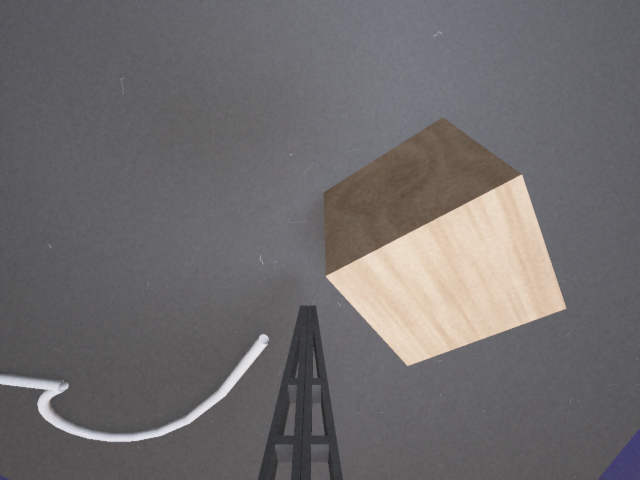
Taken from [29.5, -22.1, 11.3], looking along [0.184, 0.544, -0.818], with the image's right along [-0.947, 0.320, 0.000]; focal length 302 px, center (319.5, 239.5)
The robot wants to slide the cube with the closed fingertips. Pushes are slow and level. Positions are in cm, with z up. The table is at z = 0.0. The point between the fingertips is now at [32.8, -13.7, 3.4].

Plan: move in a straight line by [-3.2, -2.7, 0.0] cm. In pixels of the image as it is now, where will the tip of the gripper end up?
[373, 238]

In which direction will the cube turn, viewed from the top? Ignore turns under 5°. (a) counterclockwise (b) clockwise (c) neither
b
